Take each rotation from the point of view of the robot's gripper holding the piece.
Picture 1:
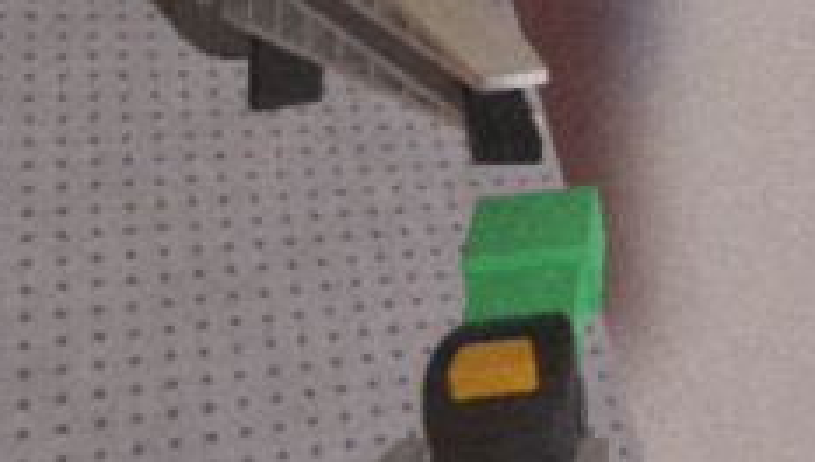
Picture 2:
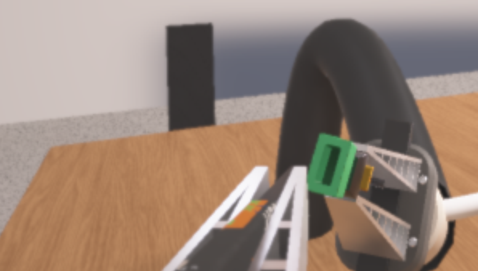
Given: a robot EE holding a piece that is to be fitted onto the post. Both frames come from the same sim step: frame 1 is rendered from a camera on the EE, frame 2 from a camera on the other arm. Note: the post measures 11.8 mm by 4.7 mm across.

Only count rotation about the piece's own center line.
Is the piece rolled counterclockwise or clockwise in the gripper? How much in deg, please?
counterclockwise, 4°
